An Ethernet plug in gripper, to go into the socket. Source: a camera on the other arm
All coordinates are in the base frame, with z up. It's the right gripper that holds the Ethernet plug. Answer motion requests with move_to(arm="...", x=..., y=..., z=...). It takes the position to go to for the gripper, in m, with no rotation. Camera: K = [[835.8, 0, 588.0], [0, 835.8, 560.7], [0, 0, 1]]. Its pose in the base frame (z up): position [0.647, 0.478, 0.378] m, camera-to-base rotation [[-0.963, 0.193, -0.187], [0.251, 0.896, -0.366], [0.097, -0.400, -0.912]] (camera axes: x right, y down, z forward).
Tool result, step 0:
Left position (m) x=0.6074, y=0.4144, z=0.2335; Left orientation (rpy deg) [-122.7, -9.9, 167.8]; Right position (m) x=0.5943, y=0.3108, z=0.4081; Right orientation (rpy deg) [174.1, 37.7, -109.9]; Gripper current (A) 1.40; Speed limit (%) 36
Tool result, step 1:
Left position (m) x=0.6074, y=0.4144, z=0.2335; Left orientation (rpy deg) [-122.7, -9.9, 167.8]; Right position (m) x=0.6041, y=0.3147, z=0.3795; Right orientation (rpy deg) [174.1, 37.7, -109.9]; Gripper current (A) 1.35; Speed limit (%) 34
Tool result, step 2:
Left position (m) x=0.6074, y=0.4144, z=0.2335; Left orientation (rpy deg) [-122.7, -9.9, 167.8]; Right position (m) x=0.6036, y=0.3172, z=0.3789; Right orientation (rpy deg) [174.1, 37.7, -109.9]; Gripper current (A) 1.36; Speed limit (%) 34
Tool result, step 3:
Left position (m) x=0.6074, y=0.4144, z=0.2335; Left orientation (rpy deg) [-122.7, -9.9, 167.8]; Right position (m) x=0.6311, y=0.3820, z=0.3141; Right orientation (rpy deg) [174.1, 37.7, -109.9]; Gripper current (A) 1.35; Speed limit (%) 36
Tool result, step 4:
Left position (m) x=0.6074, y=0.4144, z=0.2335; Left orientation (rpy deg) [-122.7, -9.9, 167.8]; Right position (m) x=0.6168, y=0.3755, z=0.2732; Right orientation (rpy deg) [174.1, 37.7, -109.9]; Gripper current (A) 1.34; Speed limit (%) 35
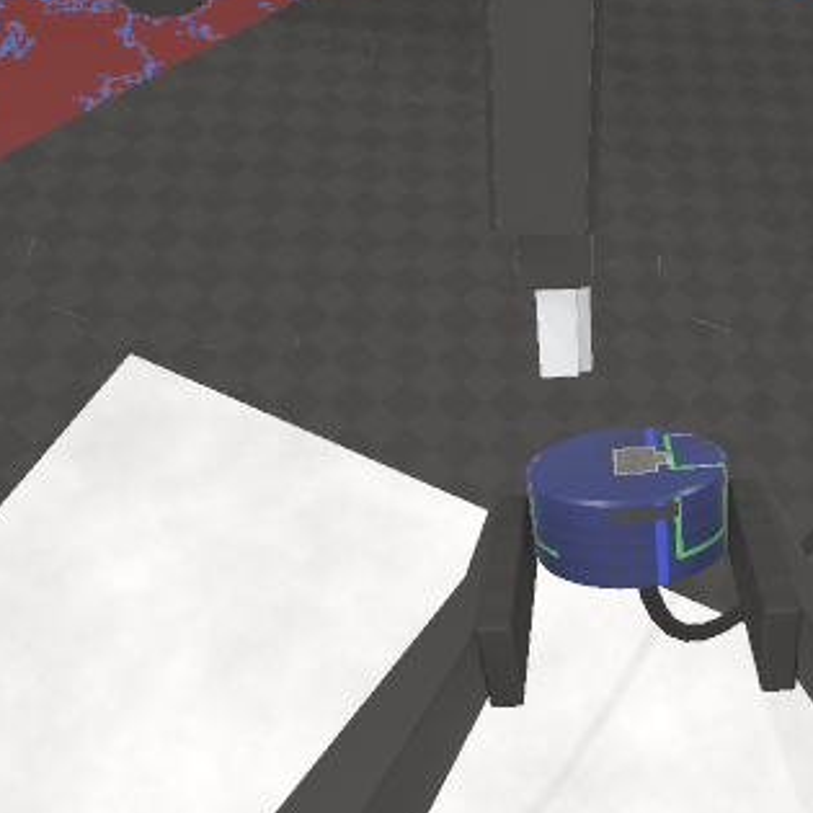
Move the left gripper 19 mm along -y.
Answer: move_to(arm="left", x=0.6074, y=0.3954, z=0.2335)
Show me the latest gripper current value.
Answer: 1.34 A
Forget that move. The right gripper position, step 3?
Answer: x=0.6311, y=0.3820, z=0.3141
